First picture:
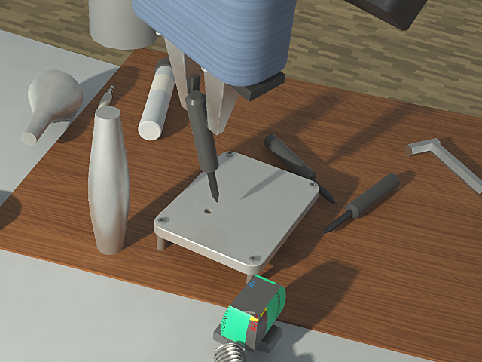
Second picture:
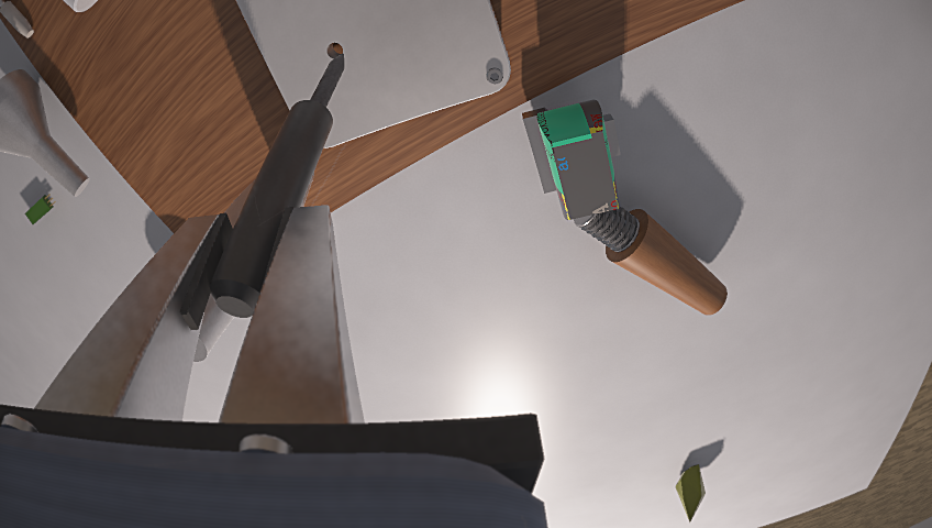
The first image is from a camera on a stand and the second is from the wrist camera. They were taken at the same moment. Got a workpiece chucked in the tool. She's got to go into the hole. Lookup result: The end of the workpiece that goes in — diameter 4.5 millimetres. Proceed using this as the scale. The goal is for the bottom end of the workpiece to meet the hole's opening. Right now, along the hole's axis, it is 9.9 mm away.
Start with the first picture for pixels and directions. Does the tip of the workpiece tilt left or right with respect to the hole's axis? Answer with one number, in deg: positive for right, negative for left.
11
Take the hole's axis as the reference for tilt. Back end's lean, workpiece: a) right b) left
b
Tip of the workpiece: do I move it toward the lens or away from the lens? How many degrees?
Toward the lens, 10°
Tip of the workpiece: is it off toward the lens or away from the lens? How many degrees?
Away from the lens, 10°
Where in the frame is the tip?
[216, 202]
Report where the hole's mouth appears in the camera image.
[208, 211]
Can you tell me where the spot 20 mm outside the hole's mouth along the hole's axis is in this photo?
[210, 184]
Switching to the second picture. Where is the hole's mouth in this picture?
[334, 50]
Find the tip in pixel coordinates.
[342, 54]
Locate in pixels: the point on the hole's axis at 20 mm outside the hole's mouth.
[313, 68]
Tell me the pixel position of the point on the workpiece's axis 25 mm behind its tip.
[318, 103]
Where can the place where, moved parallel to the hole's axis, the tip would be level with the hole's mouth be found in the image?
[351, 46]
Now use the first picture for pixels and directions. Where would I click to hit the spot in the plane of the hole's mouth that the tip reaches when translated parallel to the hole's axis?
[215, 215]
